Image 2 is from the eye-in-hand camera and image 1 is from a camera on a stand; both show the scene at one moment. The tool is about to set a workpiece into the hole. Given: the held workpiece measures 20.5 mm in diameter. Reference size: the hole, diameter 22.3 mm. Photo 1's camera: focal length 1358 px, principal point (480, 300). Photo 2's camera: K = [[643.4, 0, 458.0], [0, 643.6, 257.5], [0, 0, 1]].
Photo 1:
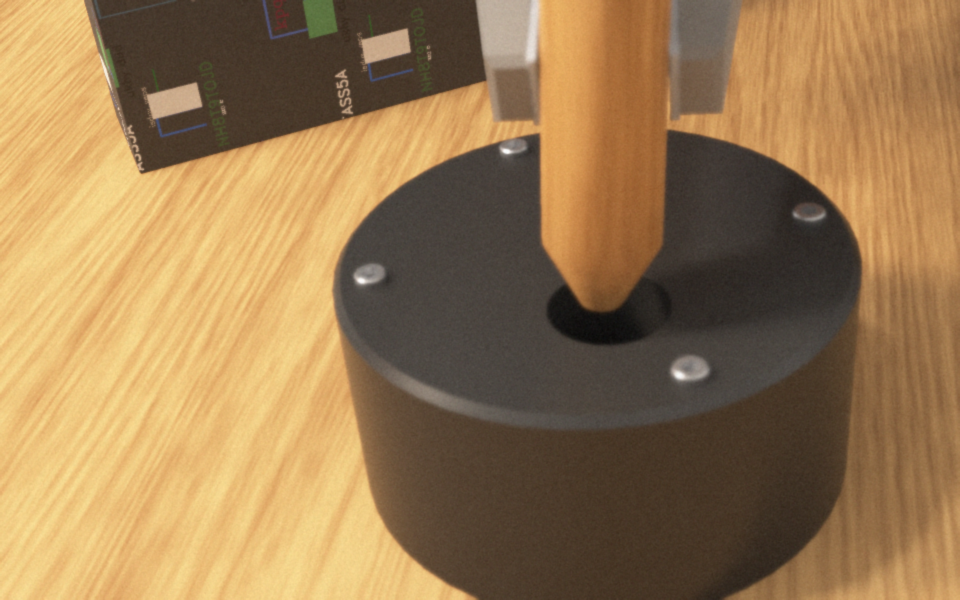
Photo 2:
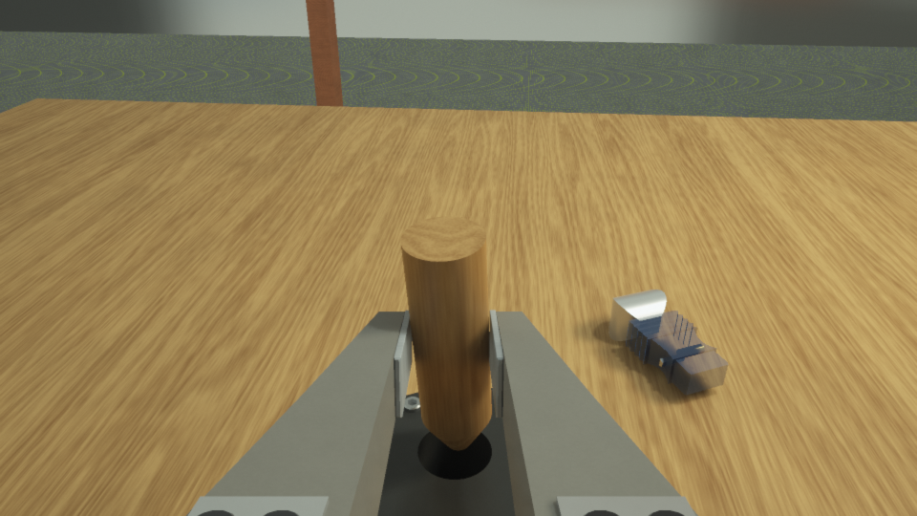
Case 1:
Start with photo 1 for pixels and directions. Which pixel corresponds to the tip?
(601, 300)

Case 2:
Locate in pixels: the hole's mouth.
(608, 307)

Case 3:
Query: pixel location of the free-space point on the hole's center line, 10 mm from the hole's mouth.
(606, 260)

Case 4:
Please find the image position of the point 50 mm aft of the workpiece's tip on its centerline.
(604, 28)

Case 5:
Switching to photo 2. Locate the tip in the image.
(458, 440)

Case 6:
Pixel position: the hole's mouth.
(454, 450)

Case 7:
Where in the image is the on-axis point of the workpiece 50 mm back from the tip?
(448, 308)

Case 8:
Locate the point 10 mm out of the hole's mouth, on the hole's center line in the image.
(454, 425)

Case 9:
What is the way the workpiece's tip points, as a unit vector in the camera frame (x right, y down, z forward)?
[0.05, 0.83, 0.55]

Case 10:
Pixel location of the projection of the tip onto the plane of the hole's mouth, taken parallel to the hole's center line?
(458, 446)

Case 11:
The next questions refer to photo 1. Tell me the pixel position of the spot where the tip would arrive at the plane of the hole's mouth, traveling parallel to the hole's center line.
(602, 312)

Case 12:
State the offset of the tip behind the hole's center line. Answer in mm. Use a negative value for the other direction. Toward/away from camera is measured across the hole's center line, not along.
-1

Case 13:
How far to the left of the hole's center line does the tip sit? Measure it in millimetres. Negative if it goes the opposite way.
+1

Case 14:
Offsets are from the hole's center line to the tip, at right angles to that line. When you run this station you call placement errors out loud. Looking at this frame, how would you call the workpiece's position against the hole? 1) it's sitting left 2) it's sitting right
1

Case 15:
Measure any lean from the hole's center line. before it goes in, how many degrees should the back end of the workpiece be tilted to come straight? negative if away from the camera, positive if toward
+4°

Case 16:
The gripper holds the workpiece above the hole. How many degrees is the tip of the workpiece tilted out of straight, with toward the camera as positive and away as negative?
+4°

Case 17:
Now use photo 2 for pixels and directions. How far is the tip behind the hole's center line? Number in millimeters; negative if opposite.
+1

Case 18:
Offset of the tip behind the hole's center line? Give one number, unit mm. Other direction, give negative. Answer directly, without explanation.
+1
